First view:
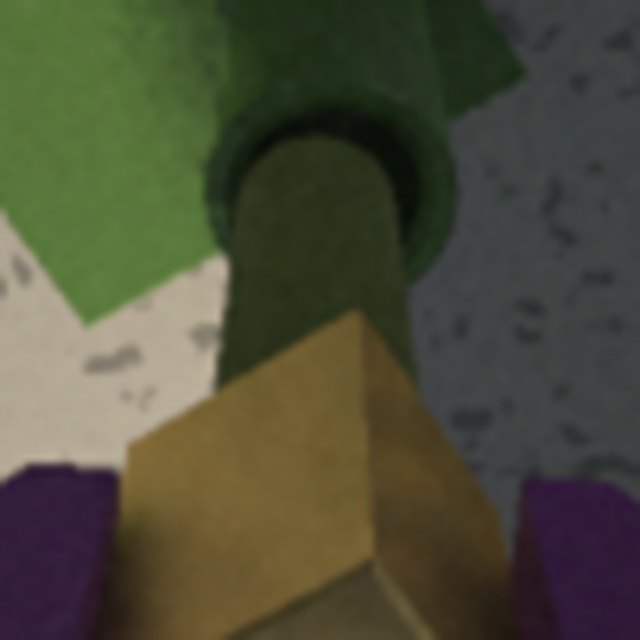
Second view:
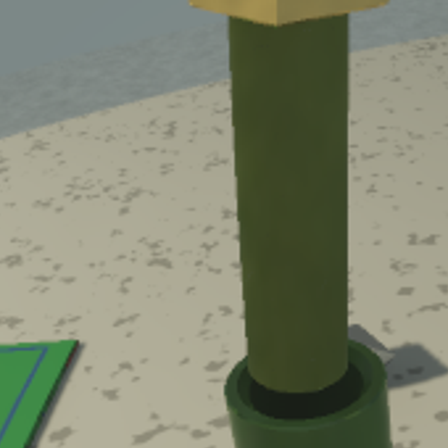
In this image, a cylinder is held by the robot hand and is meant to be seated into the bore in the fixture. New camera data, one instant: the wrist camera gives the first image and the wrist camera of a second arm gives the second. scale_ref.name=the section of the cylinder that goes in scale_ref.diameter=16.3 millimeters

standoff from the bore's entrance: 1 mm

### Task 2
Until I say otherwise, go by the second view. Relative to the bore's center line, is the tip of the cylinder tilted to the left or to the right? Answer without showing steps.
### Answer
left

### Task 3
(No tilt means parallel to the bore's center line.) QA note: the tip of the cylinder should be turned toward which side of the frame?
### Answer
Right
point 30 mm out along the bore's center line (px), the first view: [331, 333]
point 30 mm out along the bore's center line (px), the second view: [282, 209]
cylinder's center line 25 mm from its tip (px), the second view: [293, 231]
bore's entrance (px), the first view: [331, 199]

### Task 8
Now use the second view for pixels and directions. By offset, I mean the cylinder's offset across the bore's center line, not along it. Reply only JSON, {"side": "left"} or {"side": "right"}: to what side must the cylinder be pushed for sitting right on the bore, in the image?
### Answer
{"side": "right"}

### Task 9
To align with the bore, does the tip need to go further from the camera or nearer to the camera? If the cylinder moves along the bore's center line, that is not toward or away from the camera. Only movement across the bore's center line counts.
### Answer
nearer

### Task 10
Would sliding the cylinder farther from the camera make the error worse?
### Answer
Yes
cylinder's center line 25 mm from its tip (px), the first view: [316, 298]
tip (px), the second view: [298, 369]
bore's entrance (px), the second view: [304, 377]
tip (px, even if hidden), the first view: [316, 208]
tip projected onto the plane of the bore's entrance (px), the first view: [316, 206]
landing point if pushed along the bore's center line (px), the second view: [298, 373]

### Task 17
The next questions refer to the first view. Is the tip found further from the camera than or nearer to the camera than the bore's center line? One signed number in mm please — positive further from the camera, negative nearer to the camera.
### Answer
1

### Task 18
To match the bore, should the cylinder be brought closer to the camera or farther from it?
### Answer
Closer
